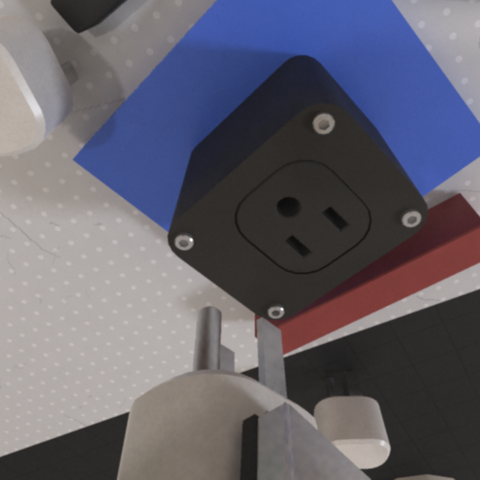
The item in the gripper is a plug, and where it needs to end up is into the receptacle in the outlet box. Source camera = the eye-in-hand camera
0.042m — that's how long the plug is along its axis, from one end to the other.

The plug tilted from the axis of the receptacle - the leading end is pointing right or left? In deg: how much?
Left, 1°
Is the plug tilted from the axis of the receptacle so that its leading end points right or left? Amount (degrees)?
Left, 1°
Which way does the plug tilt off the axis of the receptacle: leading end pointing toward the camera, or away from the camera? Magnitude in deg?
Toward, 9°
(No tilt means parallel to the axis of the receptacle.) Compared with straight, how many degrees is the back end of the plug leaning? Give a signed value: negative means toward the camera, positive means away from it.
+9°
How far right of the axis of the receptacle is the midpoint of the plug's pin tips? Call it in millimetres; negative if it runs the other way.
-18.3
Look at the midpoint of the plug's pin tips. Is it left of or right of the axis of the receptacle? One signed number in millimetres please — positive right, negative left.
-18.3
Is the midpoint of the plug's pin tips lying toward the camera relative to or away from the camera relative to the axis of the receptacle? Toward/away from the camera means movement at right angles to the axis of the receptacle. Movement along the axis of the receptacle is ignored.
Away
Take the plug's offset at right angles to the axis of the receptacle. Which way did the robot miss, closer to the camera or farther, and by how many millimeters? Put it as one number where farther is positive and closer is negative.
+4.9 mm
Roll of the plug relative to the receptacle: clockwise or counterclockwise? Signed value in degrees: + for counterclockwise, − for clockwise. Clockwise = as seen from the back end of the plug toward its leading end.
-5
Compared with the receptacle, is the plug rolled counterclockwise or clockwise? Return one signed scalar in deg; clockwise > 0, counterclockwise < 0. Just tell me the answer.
+5
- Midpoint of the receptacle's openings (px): (303, 221)
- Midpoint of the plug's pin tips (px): (229, 324)
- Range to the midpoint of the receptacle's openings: 11.0 cm
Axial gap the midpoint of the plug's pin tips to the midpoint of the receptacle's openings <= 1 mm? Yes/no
No
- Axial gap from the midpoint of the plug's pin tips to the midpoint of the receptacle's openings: 28.7 mm
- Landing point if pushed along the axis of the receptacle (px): (234, 241)
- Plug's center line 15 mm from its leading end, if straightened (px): (225, 390)
